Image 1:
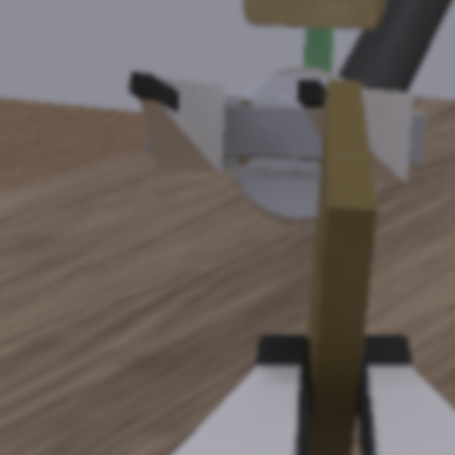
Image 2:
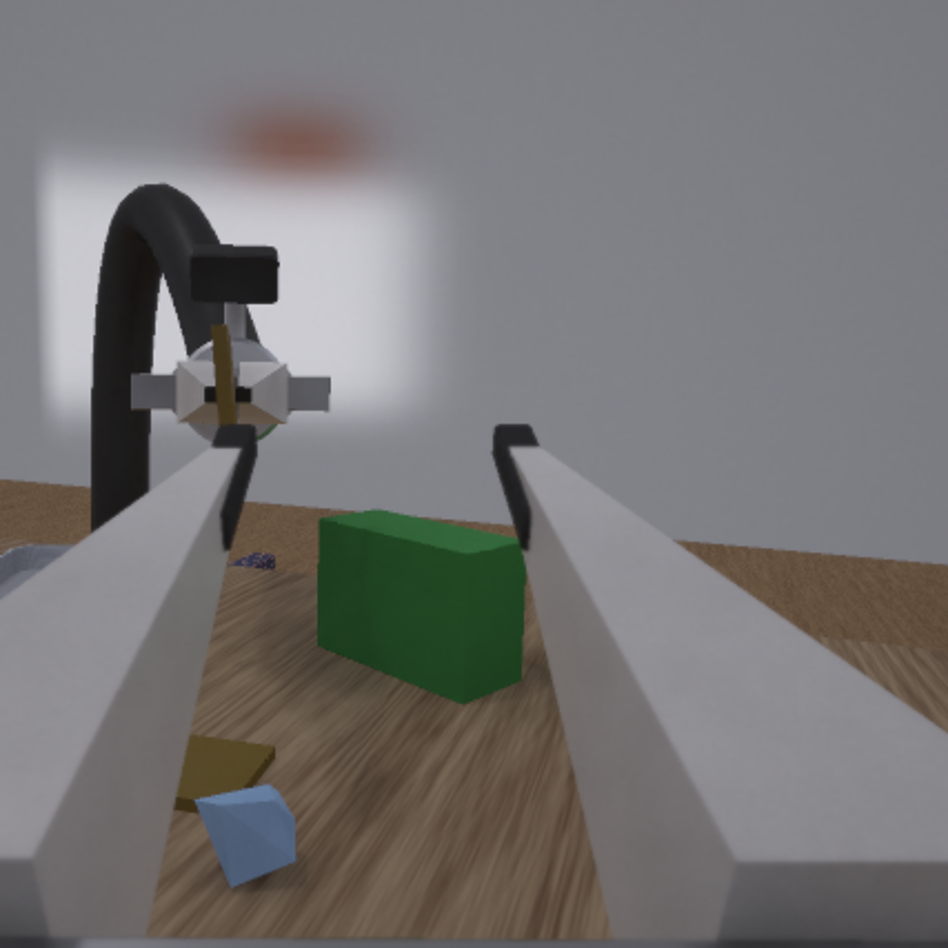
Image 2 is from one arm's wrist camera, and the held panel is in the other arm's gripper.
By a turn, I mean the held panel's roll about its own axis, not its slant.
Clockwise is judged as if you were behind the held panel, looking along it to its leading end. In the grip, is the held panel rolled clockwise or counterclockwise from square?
clockwise
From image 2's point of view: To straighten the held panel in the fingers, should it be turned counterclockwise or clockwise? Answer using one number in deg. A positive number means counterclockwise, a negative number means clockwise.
-5
